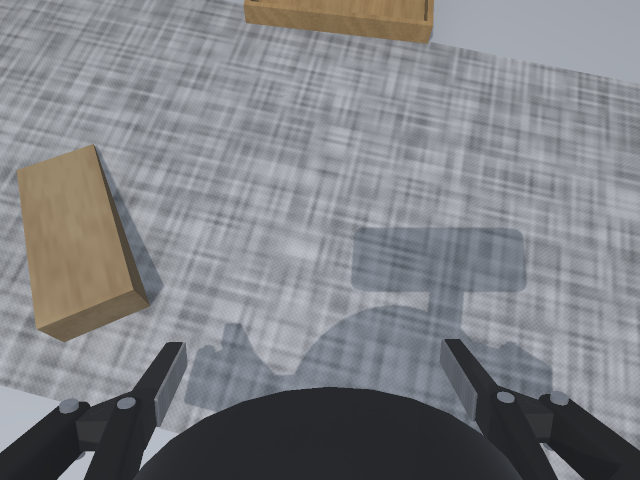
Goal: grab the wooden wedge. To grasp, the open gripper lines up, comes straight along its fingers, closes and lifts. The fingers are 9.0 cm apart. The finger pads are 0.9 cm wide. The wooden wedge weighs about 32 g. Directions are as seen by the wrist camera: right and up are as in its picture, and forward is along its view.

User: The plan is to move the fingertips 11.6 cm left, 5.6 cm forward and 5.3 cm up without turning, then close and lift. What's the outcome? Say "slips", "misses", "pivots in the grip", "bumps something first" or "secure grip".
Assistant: slips
